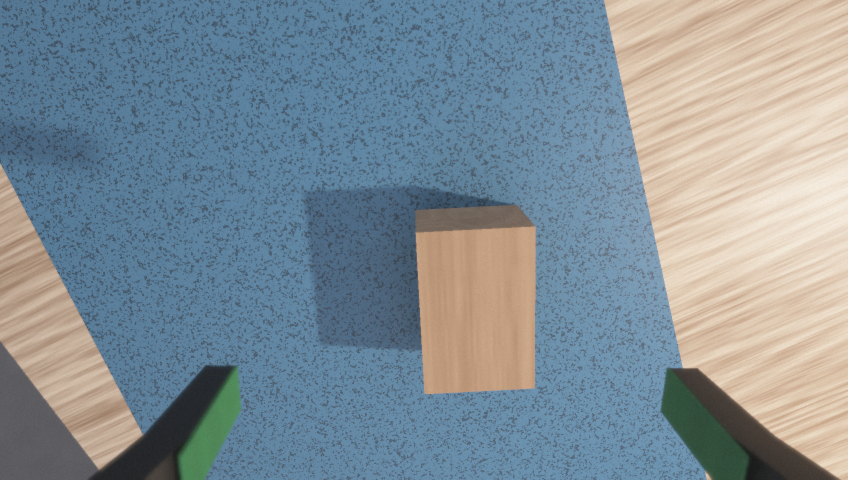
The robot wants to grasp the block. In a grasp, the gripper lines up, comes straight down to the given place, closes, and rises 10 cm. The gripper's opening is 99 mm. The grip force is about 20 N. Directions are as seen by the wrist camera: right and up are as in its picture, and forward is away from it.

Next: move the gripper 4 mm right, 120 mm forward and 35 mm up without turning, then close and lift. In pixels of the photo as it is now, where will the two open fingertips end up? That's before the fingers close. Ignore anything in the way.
(337, 237) and (559, 239)

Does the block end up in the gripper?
Yes.

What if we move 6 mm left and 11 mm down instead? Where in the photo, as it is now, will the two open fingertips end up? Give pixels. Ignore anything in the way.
(214, 434) and (638, 435)

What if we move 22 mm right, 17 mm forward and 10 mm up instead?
(343, 334) and (717, 336)

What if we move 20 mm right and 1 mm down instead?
(325, 390) and (747, 392)

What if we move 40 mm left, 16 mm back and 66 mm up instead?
(16, 85) and (501, 93)

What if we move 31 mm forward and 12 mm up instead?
(274, 318) and (618, 321)

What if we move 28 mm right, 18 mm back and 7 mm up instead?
(352, 378) and (840, 381)

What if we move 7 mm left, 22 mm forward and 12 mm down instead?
(238, 408) and (601, 410)
